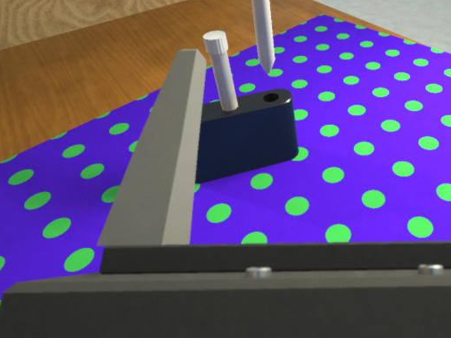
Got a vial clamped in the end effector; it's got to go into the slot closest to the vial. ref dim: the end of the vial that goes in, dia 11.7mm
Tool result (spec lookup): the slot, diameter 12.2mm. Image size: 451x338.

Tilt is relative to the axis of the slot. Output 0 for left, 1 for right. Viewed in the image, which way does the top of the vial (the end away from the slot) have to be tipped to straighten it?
0
